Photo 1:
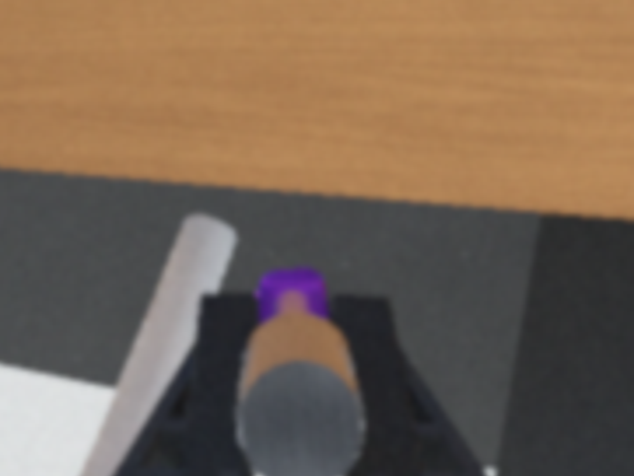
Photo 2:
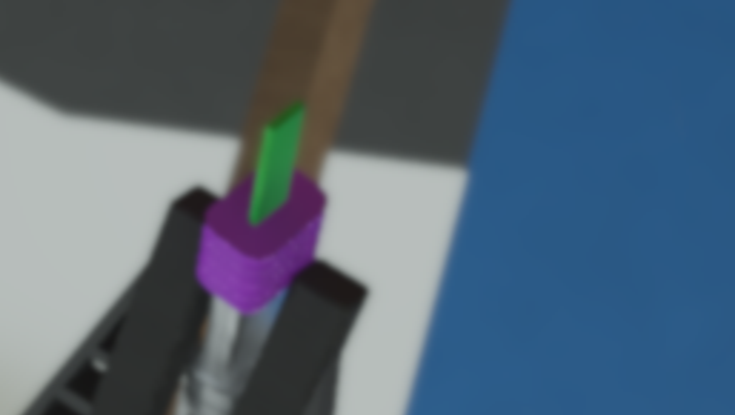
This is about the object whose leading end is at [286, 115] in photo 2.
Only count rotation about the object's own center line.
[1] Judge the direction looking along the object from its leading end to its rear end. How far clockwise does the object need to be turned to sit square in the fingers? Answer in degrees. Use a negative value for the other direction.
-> -7
